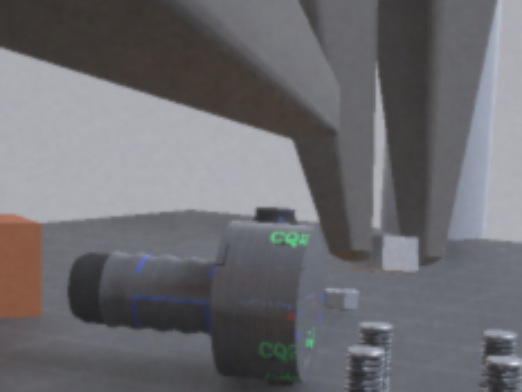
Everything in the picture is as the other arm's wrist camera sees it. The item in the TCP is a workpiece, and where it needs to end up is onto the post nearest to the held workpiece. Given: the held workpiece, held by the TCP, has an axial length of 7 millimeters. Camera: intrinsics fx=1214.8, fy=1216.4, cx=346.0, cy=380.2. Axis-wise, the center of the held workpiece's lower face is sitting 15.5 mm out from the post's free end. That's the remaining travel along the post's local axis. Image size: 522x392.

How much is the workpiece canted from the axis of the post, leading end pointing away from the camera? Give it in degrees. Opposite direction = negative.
-9

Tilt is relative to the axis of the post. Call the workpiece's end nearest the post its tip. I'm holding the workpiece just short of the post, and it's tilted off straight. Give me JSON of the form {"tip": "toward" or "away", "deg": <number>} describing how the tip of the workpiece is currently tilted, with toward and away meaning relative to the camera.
{"tip": "toward", "deg": 9}

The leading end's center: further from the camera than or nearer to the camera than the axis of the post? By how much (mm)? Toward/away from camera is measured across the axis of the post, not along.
Can't tell exactly from this view: probably between 2 mm nearer and 9 mm further. A closer look or another angle would help.
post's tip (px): (366, 349)
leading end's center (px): (383, 272)
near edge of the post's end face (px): (365, 353)
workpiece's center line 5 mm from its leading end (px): (385, 246)
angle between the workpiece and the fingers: 9°
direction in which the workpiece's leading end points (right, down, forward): [-0.05, 1.00, 0.07]
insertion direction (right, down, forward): [-0.05, 0.97, 0.22]
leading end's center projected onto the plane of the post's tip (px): (379, 349)
